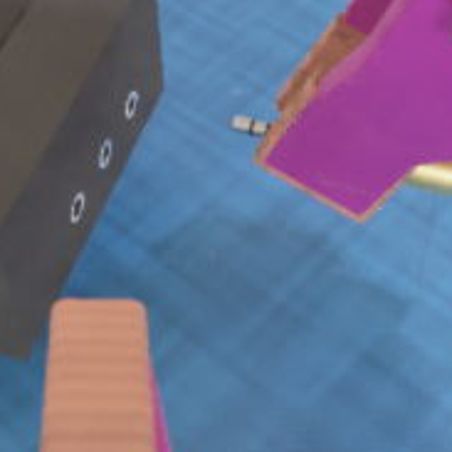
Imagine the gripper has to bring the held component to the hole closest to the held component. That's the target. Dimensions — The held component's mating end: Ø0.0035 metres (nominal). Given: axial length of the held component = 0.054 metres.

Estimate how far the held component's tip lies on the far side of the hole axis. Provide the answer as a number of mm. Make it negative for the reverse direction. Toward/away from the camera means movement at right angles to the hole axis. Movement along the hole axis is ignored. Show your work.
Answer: Tip at [232, 122], hole at [131, 104]
Gap along the axis ≈ 23.7 mm
Pushed straight in, it lands at [131, 99]
Its miss has a component of 1.5 px nearer to the camera
Scale that way ≈ 1.36 px/mm
Offset = 1.5 / 1.36 = 1.1 mm
So: -1.1
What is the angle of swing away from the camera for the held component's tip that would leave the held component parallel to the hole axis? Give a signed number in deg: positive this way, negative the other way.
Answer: 0
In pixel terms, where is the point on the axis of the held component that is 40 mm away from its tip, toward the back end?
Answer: [418, 165]
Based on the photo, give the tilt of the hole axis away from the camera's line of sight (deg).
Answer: 72 degrees
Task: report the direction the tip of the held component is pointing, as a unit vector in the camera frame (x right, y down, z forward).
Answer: [-0.92, -0.18, 0.34]
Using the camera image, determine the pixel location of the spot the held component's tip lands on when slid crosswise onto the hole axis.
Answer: [232, 127]
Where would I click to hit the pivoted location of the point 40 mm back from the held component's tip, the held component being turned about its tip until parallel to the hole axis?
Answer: [418, 165]
